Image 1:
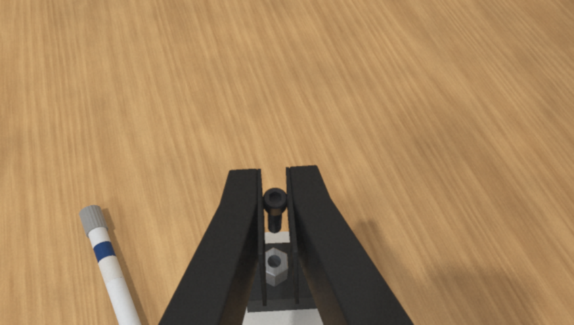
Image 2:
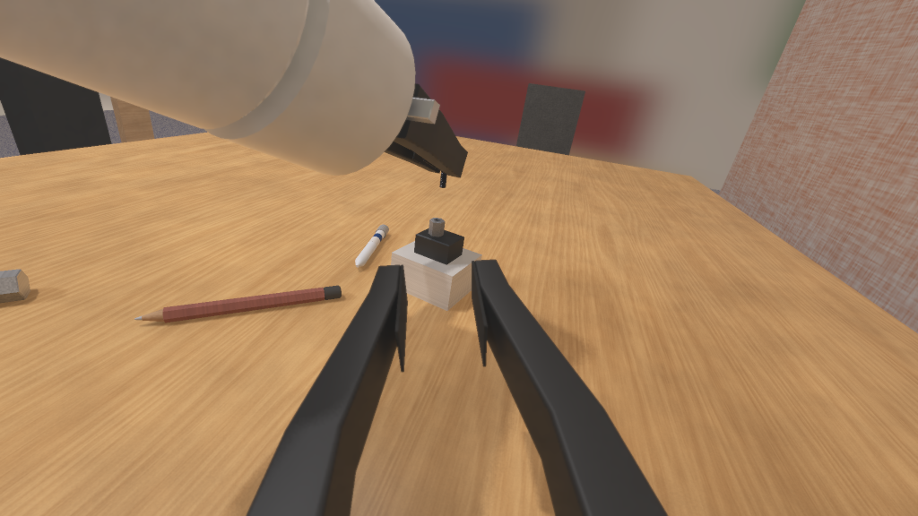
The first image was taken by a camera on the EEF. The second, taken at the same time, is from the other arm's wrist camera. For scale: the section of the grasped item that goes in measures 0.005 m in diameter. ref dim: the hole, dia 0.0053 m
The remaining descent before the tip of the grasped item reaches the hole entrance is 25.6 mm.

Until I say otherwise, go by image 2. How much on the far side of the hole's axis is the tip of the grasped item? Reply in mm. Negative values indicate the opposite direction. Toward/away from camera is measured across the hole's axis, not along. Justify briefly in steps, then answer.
Image 2: bottom at (442, 187), hole at (437, 220)
Image 1: bottom at (274, 227), hole at (274, 261)
Let g be the gap along the axis, d the offset away from image 2's camera, and s the offset to the right in image 2
s ≈ 0.9 mm
In image 2 it looks 24.7 mm out along the axis: 0.94 g + 0.35 d = 24.7
In image 1 it looks 11.6 mm out along the axis: 0.37 g + 0.76 d + 0.53 s = 11.6
Solving: g = 25.4 mm, d = 2.3 mm
Final answer: 2.3
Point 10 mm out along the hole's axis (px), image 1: (274, 251)
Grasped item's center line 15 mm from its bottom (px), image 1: (275, 207)
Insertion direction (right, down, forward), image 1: [-0.04, 0.56, 0.83]
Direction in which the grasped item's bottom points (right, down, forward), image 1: [-0.03, 0.55, 0.83]
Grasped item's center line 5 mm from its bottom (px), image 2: (443, 180)
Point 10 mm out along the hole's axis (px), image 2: (438, 207)
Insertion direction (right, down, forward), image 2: [-0.12, 0.89, 0.43]
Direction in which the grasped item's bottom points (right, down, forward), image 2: [-0.11, 0.89, 0.44]
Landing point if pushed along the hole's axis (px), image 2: (438, 219)
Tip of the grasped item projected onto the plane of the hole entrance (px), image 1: (273, 255)
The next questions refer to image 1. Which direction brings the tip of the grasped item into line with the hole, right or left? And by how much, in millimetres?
0.4 mm right
